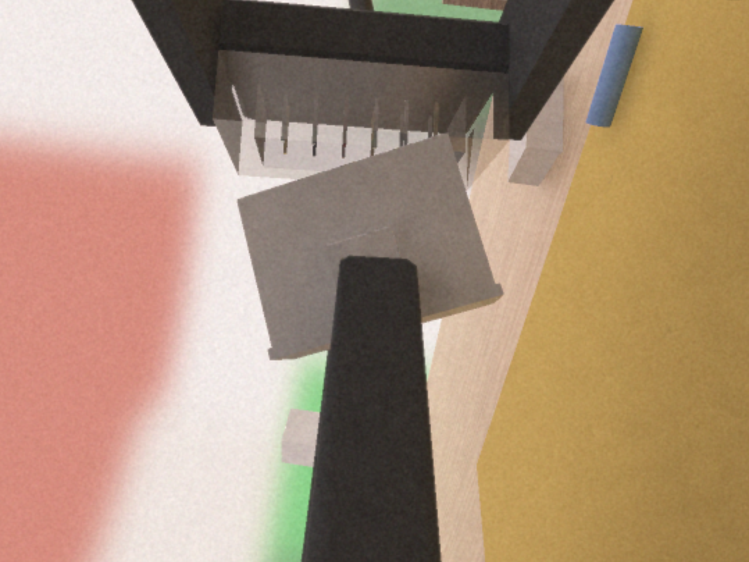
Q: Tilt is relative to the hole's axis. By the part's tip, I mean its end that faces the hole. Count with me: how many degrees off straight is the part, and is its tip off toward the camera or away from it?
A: 2 degrees, away from the camera.
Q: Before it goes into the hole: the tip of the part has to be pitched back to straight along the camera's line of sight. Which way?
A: Toward the lens
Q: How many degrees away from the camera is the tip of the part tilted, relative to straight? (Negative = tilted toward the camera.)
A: 2°
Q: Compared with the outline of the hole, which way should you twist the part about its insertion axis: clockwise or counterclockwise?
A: Twist it clockwise.
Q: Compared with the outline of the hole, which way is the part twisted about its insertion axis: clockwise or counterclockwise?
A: It's twisted counterclockwise.
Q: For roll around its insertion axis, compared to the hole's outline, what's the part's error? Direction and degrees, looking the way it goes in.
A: Counterclockwise 13°
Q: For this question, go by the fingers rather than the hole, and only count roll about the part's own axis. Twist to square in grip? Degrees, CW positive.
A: +12°
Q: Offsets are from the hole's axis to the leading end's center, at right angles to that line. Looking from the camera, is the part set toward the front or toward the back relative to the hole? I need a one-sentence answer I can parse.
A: It is set toward the front.
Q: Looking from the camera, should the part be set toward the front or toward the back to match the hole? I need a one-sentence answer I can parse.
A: It should be set toward the back.
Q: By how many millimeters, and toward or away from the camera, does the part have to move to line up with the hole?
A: 5.4 mm away from the camera.
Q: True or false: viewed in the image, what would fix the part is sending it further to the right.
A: True
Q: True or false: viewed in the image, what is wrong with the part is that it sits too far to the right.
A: False
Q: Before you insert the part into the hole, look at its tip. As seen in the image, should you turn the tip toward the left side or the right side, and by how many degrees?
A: The right side, 17 degrees
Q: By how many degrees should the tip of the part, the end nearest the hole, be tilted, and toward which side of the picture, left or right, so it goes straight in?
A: 17° to the right
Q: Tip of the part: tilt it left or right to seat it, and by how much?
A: Right by 17°
